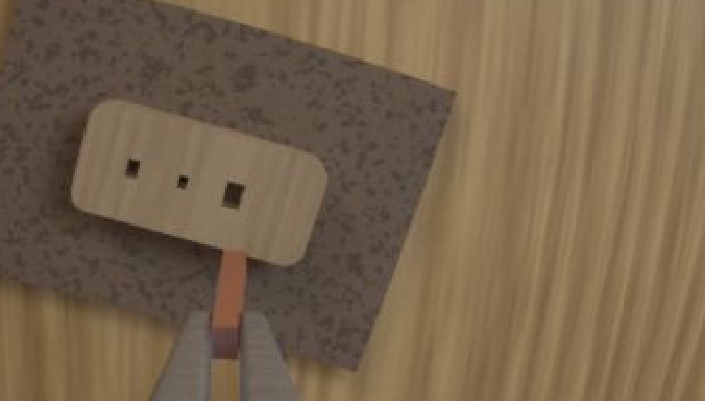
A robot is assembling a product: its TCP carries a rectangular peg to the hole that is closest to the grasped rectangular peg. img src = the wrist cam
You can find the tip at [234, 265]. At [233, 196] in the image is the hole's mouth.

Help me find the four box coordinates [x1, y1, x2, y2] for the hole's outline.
[220, 181, 245, 210]
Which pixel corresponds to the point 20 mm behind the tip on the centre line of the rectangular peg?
[228, 312]
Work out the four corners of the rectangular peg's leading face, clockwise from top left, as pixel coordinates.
[223, 249], [246, 250], [245, 280], [223, 279]
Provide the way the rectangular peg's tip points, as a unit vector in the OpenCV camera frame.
[0.09, -0.54, 0.84]
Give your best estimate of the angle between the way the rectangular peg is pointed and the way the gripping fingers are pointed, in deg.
16.5
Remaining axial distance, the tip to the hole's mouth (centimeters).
Unclear when looking along the axis: about 6.80 to 9.40 cm. A look from the side would settle it.
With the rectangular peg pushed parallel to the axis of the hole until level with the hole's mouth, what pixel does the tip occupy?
[233, 193]
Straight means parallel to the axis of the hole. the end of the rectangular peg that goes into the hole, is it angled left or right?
right
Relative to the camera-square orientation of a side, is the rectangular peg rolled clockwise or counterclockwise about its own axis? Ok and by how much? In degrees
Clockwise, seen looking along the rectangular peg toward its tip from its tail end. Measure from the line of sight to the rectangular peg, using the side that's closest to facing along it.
5.9° counterclockwise
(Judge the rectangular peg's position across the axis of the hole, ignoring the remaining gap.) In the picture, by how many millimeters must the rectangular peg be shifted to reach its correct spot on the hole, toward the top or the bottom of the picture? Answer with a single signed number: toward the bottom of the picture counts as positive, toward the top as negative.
+1.1 mm
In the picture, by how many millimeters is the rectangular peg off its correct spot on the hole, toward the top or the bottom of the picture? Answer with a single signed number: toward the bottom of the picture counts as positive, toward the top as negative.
-1.1 mm
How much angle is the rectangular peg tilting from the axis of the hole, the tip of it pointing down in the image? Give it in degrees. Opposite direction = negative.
-11.8
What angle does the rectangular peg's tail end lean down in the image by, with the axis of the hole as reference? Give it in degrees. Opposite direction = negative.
11.8
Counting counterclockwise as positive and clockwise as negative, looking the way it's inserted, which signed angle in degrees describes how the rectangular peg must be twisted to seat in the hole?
-15.2°
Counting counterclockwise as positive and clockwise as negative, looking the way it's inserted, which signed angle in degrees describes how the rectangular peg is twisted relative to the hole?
15.2°
